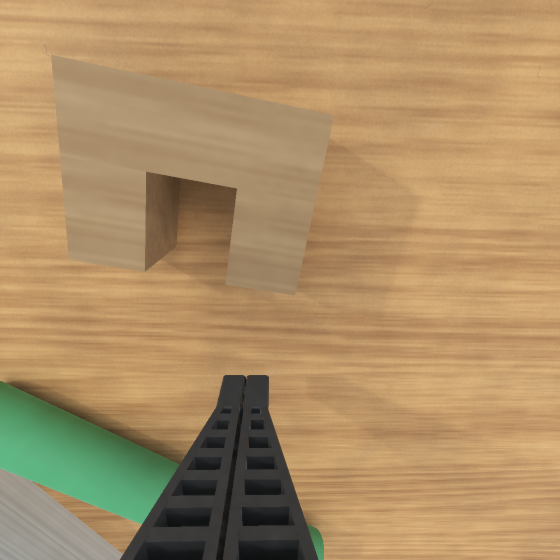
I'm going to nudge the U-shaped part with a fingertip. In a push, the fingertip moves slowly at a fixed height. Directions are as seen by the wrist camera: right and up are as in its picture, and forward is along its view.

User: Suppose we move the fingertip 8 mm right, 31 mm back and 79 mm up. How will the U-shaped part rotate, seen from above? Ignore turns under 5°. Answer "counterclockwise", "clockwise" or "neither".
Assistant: counterclockwise

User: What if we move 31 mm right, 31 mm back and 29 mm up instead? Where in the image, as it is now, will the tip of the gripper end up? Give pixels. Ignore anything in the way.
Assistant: [338, 328]

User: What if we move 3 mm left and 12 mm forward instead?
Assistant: [243, 377]

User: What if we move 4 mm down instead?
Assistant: [246, 397]

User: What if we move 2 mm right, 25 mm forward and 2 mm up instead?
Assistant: [255, 363]
